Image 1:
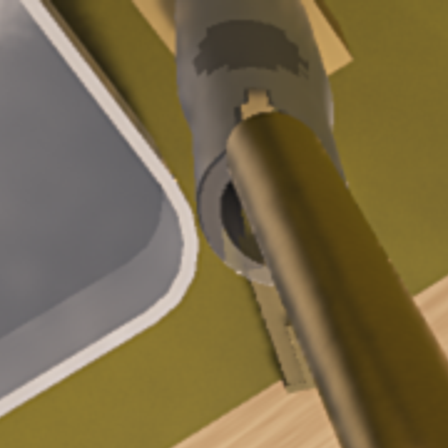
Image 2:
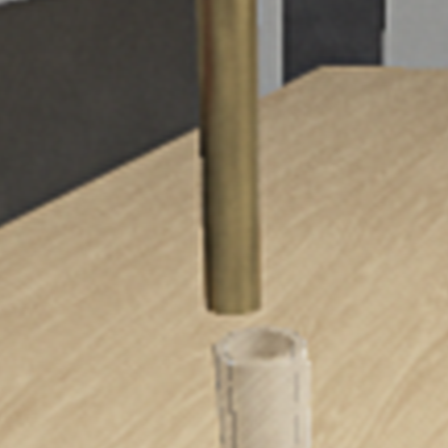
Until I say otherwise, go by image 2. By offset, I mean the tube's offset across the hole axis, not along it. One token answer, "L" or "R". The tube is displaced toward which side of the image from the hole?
L

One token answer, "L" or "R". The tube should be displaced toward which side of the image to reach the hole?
R

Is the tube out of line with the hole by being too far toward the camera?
No

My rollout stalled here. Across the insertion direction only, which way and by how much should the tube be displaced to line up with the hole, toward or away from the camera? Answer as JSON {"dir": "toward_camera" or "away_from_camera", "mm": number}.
{"dir": "toward_camera", "mm": 6.5}

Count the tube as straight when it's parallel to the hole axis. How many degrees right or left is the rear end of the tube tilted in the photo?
3° right.

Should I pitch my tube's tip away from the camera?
Yes.

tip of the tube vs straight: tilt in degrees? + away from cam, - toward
-4°

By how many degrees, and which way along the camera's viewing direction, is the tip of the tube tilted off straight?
4° toward the camera
